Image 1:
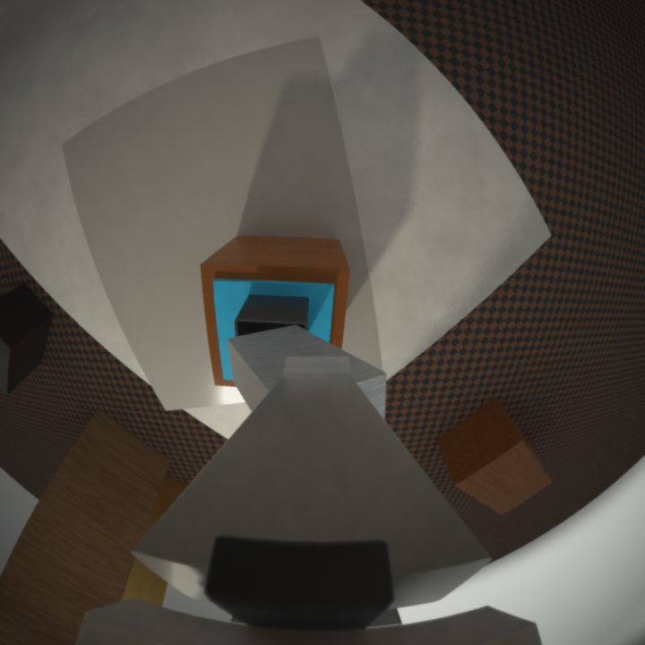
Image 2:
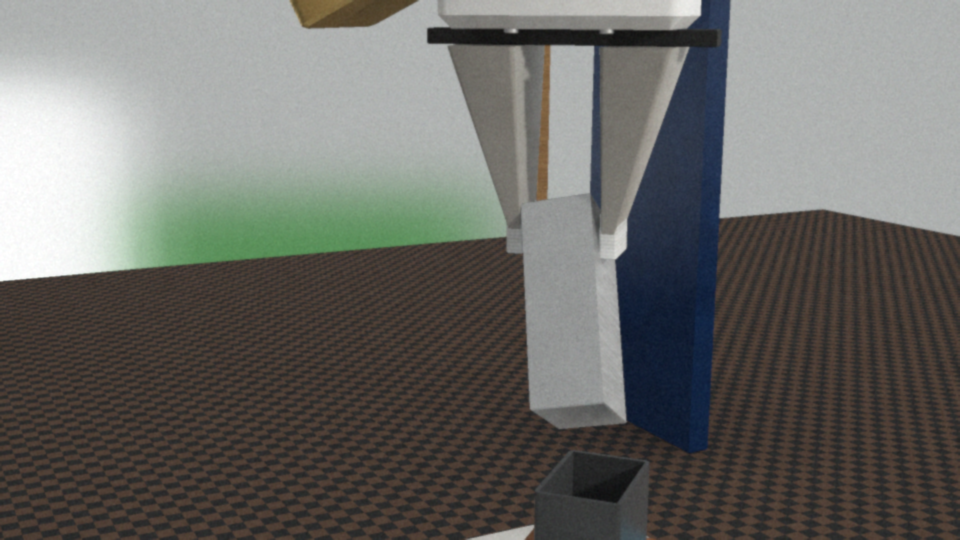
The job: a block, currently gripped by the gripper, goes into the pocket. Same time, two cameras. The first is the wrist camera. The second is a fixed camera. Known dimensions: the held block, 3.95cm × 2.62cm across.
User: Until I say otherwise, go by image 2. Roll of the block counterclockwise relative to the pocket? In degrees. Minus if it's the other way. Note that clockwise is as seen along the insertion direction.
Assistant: +4

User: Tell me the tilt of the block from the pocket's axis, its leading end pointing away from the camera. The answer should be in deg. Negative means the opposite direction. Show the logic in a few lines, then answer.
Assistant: If it were straight, the block would be seen about 71° from end-on
It's seen about 101° from end-on
Its back end leans 101 - 71 = 30° away from the camera, so its leading end points towards the camera
Final answer: -30

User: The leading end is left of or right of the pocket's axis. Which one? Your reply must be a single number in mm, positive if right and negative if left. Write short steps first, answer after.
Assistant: Leading end at x=579, y=416, pocket at x=594, y=476
Gap along the axis ≈ 21.8 mm
Pushed straight in, it lands at x=578, y=473
Its miss has a component of 15.8 px left
Scale that way ≈ 2.76 px/mm
Offset = 15.8 / 2.76 = 5.7 mm
Final answer: -5.7

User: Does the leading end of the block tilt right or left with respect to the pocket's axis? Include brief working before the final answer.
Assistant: Leading end at x=579, y=416
50 mm back along its center line: x=572, y=285
If it were straight, that would be at x=583, y=281
The difference has a component of 12.0 px left
At about 2.76 px/mm, that's 12.0 / 2.76 = 4.3 mm
Its back end leans asin(4.3 / 50) = 5° that way, so its leading end points right
Final answer: Right
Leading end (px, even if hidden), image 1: x=265, y=353
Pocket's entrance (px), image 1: x=270, y=343
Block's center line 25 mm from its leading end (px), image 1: x=281, y=369
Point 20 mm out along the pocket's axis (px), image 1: x=266, y=361
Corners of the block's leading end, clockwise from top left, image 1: x=227, y=338, x=295, y=325, x=298, y=366, x=234, y=382
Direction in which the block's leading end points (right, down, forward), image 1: [-0.48, -0.21, 0.85]
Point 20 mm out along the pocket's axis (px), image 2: x=595, y=423
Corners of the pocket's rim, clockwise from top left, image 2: x=573, y=451, x=645, y=461, x=617, y=503, x=539, y=491
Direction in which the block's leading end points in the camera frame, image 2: [0.03, 0.95, -0.32]
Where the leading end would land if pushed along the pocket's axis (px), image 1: x=270, y=334

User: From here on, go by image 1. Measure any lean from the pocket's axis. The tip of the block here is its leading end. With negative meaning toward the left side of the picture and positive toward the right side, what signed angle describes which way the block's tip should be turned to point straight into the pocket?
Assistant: +23°

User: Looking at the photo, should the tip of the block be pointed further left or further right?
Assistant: It should be pointed further right.
